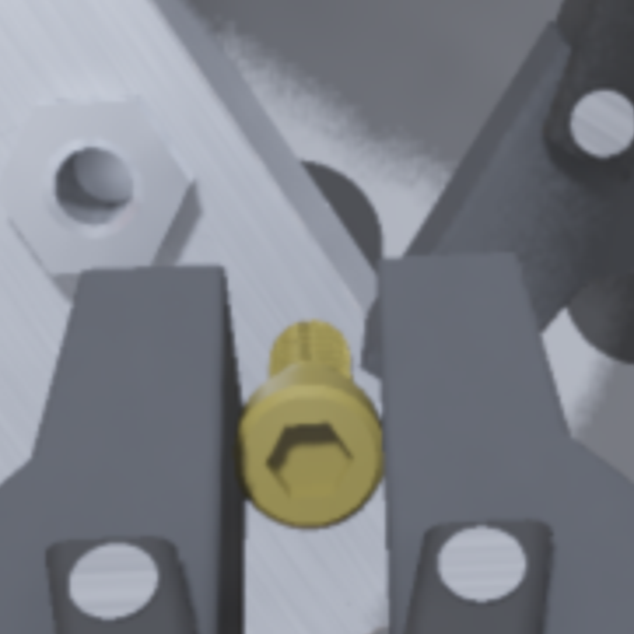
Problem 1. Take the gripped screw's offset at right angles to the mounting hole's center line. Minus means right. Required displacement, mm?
20.0 mm
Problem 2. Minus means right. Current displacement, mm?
-20.0 mm
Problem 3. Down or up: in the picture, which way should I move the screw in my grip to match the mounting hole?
up
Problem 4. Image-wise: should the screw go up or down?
Up
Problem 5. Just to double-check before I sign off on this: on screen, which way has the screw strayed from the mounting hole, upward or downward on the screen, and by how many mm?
Downward, 6.9 mm
